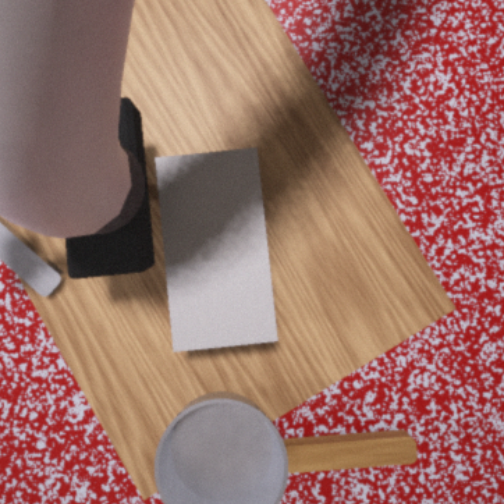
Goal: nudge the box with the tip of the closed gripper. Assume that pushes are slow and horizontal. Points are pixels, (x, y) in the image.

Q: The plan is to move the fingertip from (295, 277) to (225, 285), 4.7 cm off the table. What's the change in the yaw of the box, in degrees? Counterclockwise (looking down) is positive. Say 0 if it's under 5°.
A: -24
